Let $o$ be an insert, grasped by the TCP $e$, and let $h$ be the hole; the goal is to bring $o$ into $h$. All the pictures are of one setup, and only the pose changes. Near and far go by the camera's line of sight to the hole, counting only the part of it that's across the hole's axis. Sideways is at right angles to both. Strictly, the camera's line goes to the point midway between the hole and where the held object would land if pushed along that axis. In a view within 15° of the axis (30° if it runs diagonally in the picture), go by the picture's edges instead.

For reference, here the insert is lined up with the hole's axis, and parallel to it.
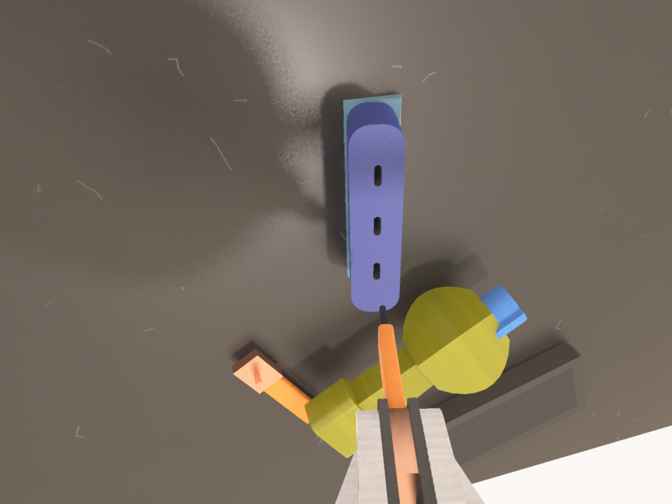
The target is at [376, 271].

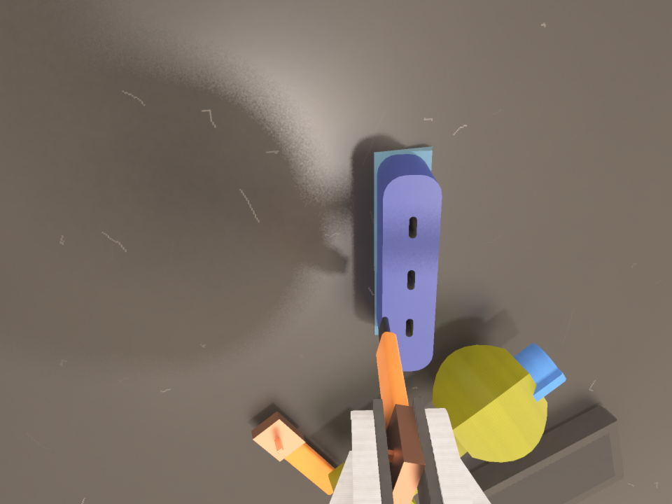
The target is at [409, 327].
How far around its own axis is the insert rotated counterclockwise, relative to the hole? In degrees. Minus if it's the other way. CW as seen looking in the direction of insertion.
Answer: -14
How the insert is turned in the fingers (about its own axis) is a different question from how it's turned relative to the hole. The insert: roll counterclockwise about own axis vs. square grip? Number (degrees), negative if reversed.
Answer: -14
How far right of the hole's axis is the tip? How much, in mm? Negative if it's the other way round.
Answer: -6.3

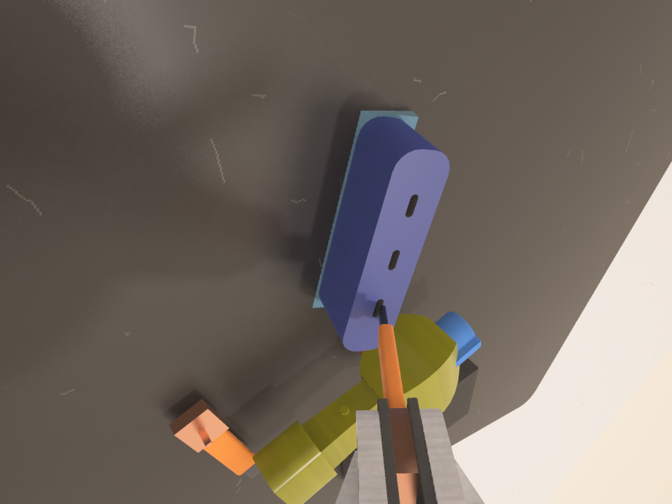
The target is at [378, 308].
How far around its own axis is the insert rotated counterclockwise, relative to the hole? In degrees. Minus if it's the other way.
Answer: +14
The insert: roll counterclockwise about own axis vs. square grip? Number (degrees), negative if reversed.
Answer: 0
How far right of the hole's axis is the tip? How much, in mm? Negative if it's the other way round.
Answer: +0.2

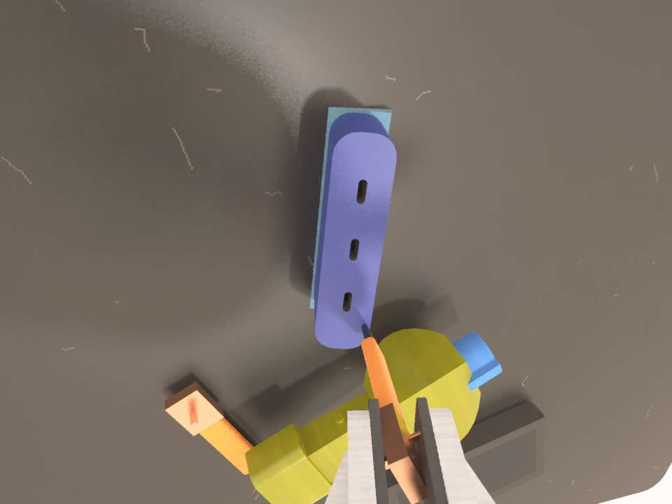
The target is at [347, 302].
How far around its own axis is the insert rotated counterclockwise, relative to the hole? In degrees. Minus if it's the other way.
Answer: +31
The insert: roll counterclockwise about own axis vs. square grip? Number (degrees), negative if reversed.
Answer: +24
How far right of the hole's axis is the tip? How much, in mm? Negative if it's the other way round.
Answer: +3.7

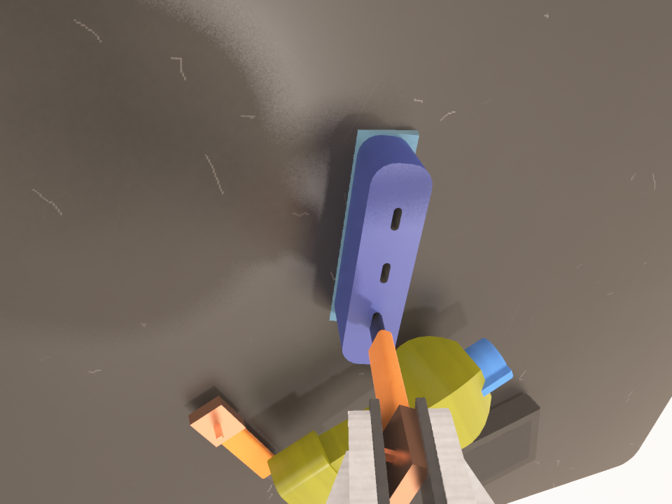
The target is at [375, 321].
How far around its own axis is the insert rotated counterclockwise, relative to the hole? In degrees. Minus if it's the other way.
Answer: -15
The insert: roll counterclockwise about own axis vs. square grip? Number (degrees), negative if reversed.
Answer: -24
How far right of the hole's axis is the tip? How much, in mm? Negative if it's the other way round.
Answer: 0.0
